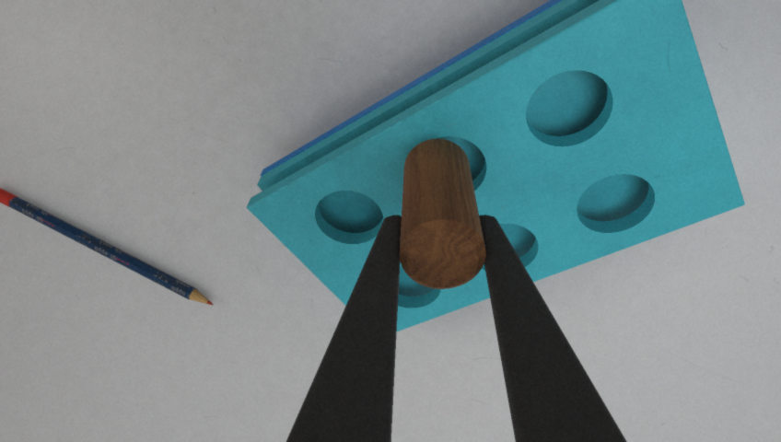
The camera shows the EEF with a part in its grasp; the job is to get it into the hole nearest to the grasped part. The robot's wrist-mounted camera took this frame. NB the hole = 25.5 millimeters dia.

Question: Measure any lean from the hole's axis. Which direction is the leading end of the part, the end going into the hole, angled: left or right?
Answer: left
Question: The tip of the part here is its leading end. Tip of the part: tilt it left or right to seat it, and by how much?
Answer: Right by 2°
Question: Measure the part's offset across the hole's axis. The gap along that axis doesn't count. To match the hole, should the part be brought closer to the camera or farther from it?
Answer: Farther
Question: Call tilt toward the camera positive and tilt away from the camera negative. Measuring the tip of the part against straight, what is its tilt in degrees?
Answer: -7°
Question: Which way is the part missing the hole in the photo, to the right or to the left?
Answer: It's missing it to the left.
